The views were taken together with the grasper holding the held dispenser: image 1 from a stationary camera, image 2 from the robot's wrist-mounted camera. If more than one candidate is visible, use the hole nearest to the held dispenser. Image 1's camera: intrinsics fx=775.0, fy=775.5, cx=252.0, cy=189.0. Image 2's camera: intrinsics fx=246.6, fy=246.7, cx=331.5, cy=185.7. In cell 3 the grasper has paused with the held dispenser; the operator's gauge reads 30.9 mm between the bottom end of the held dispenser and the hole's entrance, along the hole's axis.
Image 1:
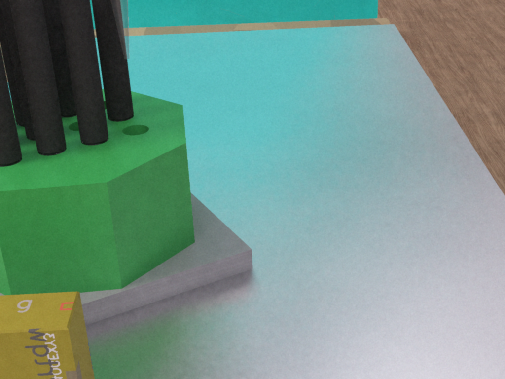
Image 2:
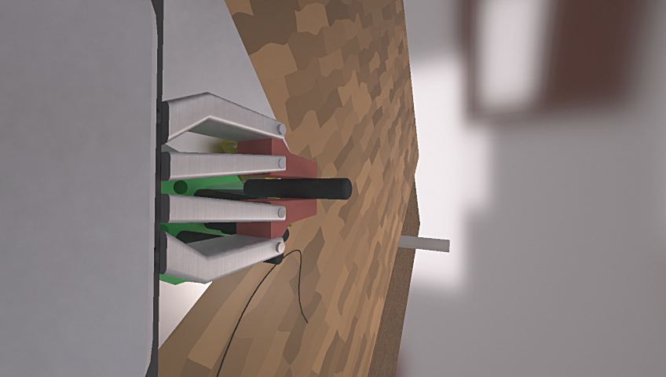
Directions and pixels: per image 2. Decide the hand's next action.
It's lined up and straight, so slide it straight in.
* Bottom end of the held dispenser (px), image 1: (126, 58)
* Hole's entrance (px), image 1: (135, 130)
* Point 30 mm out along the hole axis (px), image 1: (127, 60)
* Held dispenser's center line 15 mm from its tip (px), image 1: (122, 21)
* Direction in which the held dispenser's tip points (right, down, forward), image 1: [0.05, 0.88, 0.46]
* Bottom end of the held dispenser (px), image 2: (206, 187)
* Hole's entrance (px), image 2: (180, 187)
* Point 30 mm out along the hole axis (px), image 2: (205, 187)
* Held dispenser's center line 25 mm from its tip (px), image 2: (230, 187)
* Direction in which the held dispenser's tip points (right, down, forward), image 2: [-0.89, 0.00, 0.45]
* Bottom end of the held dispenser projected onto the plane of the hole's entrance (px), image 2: (180, 187)
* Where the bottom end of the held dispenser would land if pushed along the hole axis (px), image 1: (135, 129)

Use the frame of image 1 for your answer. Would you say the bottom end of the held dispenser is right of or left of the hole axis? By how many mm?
0 mm
